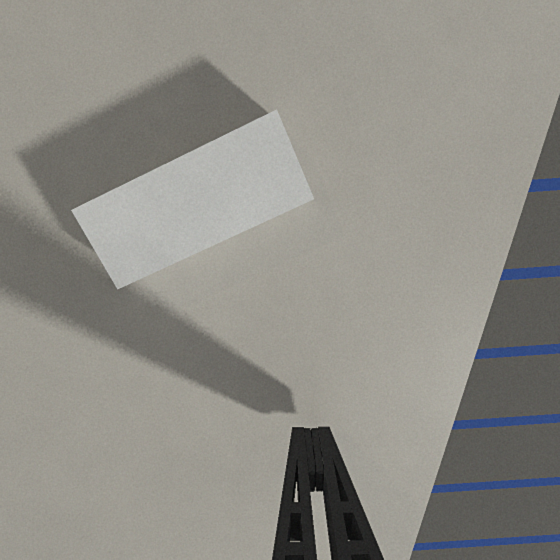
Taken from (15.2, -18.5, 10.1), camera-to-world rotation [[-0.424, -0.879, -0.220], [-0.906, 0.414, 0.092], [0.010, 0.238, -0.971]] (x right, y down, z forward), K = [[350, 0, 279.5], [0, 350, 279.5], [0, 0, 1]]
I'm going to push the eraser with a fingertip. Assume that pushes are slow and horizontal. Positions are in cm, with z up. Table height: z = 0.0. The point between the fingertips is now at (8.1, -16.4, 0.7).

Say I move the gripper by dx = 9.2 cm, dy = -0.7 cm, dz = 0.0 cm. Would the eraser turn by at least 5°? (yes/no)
yes

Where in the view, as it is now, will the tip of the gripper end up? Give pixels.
(187, 136)

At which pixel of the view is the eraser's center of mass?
(198, 203)

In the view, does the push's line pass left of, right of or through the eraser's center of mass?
Right of it

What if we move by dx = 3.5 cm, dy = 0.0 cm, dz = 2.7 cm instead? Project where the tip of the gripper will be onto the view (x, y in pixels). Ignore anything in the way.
(255, 390)
